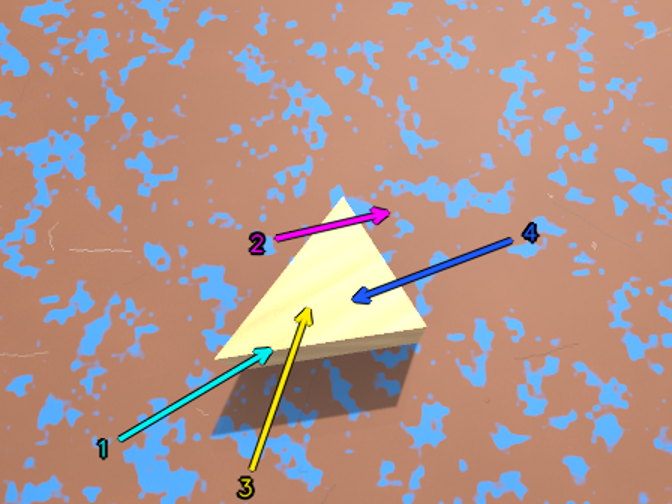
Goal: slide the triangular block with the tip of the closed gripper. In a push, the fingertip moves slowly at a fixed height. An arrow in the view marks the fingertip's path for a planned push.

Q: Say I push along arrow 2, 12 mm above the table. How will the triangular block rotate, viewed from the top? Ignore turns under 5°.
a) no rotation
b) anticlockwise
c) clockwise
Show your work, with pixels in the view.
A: The push goes from (277, 238) to (386, 213).
In the view, it goes mostly right.
The center of mass is at (332, 303).
The push's line passes above the center of mass.
Pushing right, above the center of mass, turns it clockwise.
Answer: c
